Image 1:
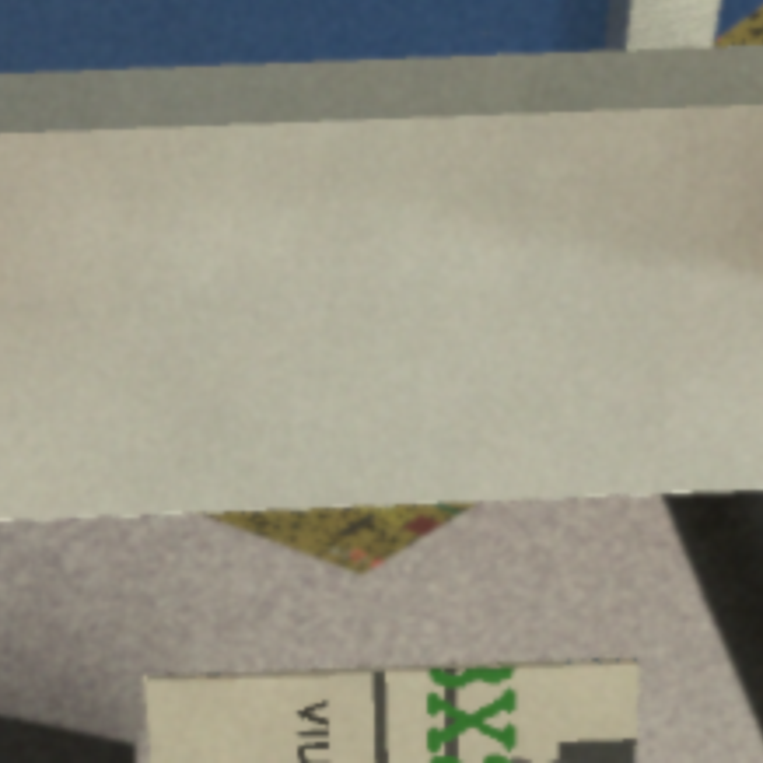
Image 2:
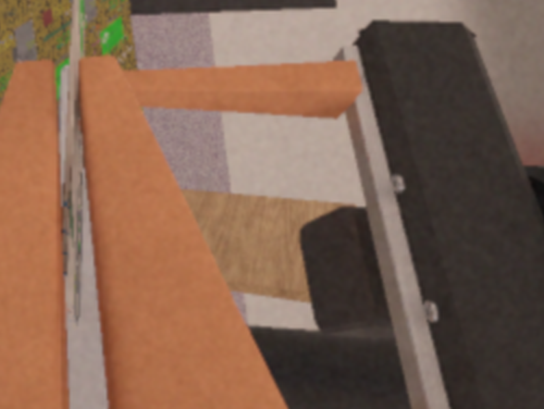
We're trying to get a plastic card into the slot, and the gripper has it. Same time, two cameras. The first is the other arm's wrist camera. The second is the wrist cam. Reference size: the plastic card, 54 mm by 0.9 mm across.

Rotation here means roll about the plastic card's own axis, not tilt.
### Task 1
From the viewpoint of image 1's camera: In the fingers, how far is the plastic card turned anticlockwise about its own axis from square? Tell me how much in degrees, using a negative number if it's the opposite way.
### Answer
+6
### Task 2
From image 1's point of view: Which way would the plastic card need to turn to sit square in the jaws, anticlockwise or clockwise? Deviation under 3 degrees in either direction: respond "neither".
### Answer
clockwise
